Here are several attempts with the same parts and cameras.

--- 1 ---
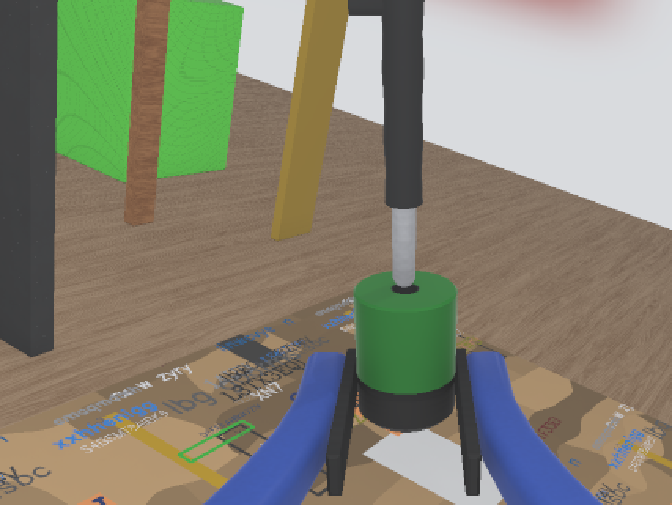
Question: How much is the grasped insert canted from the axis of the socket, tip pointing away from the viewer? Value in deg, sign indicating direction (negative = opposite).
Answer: 5

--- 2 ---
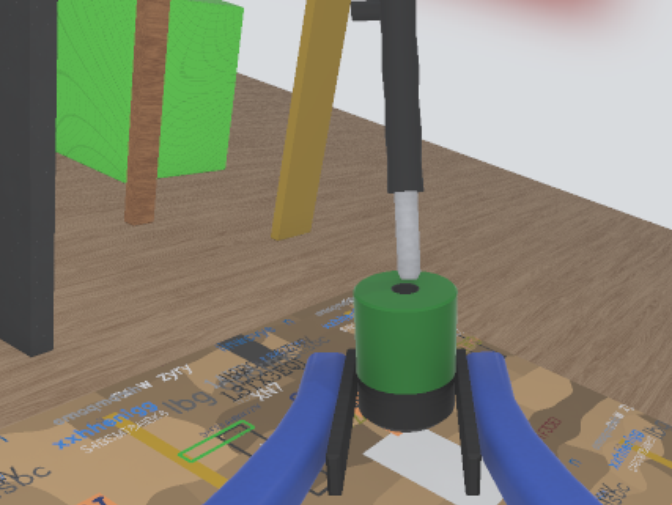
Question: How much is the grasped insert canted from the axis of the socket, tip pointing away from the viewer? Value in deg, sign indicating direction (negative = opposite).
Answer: -19

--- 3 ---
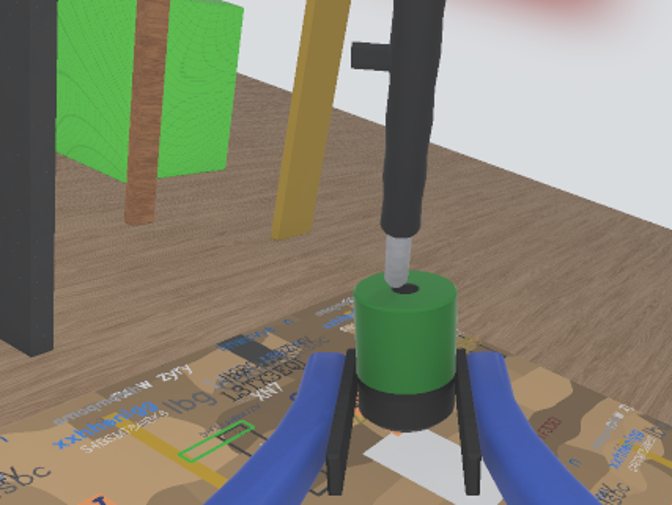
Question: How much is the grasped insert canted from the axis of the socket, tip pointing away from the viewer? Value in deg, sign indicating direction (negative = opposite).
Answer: 30

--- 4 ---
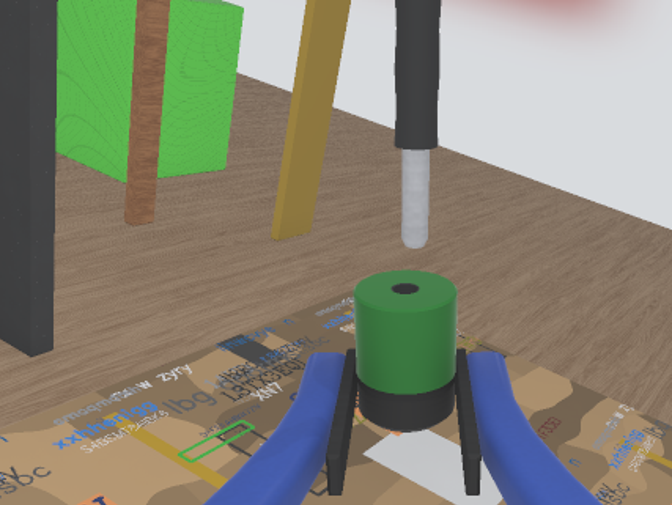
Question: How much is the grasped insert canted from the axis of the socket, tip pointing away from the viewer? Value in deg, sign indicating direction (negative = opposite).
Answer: -2

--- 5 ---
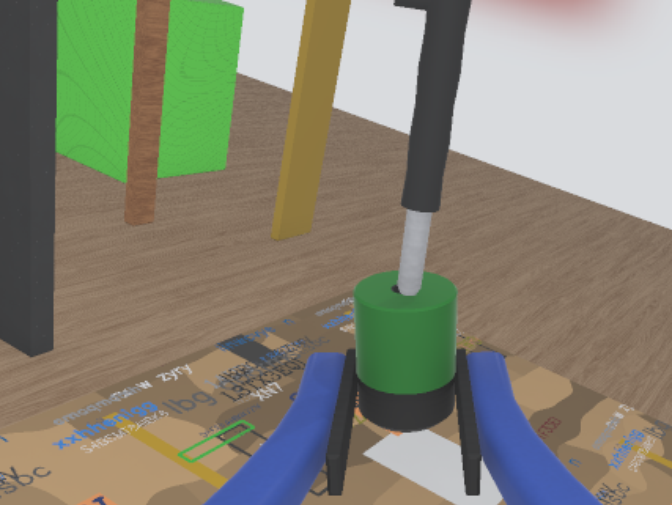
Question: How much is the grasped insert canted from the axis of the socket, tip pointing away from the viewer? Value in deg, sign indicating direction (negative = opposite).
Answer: -1

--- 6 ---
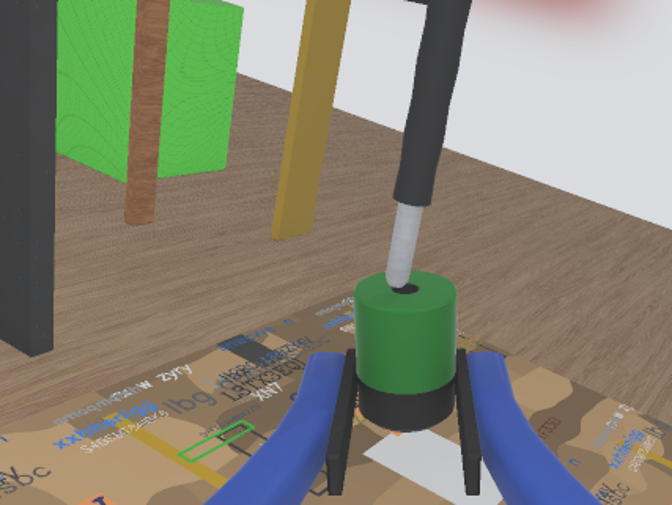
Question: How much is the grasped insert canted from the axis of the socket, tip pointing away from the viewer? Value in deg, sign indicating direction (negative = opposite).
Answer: 2

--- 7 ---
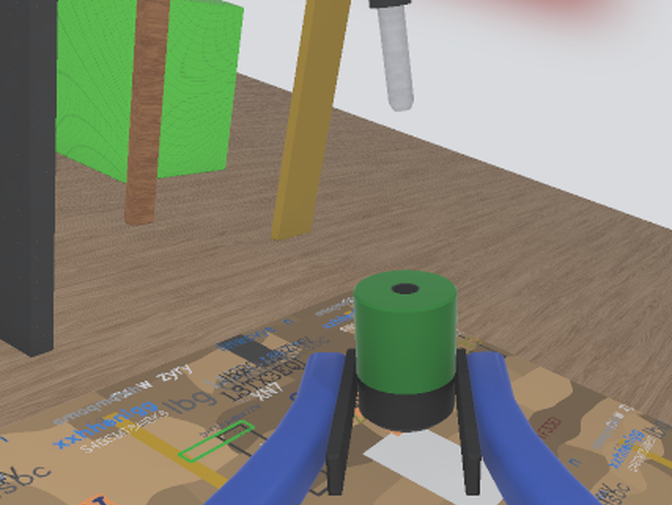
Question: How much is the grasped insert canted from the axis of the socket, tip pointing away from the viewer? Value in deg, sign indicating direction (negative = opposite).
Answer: 1

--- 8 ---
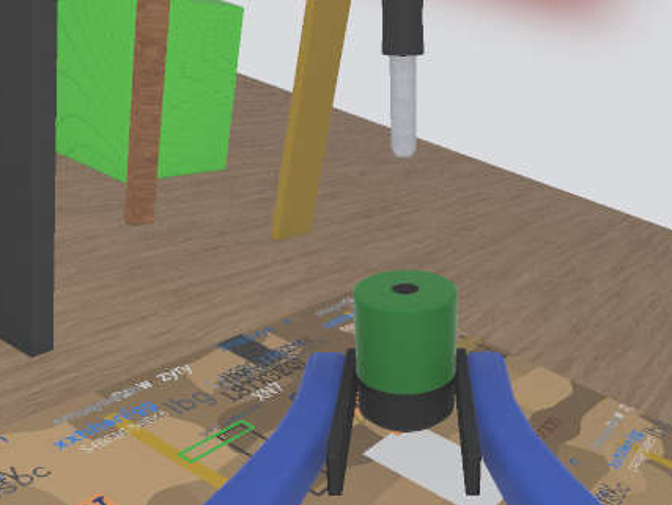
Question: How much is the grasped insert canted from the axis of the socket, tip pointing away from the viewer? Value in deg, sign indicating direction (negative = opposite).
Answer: 0
